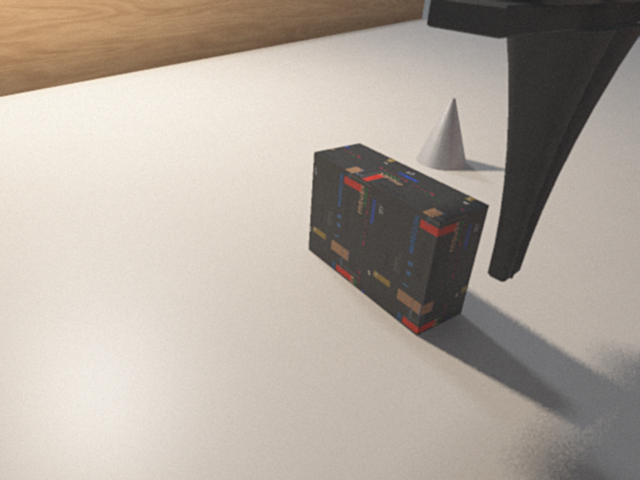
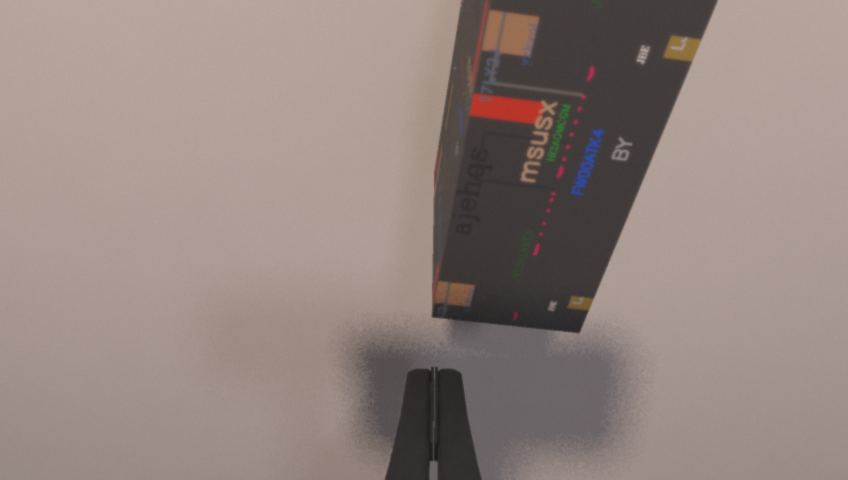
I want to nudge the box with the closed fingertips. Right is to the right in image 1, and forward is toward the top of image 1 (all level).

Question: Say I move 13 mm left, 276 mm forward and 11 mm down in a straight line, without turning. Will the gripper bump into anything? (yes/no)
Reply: yes
